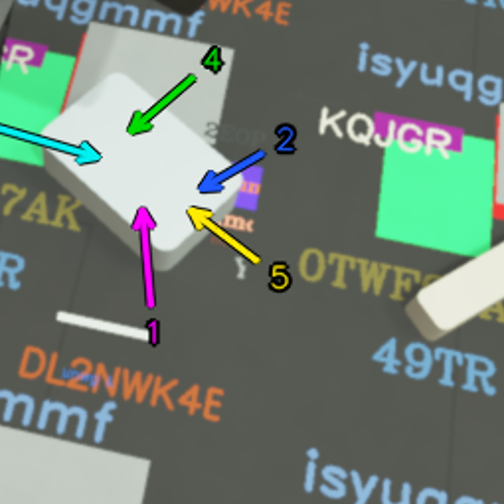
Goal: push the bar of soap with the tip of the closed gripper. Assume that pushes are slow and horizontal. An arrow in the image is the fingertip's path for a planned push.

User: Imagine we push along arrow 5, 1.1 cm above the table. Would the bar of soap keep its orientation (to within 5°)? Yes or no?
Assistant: Yes
